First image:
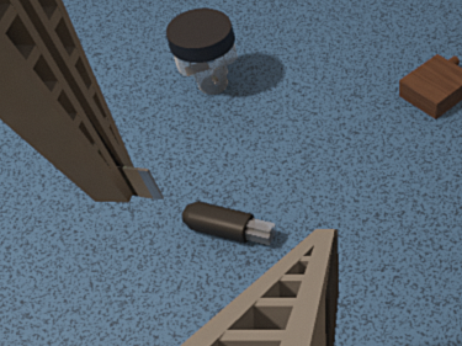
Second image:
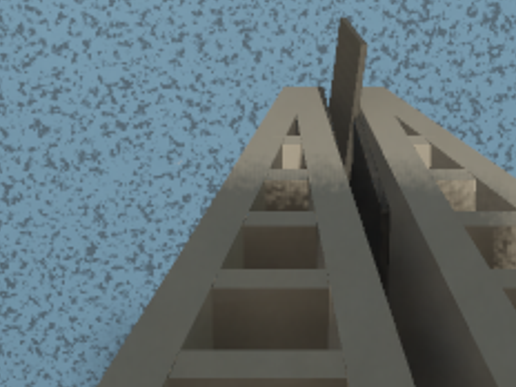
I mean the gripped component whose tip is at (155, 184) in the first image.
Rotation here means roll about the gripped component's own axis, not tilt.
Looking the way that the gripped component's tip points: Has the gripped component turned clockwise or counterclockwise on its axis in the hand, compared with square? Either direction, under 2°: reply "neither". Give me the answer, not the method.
counterclockwise
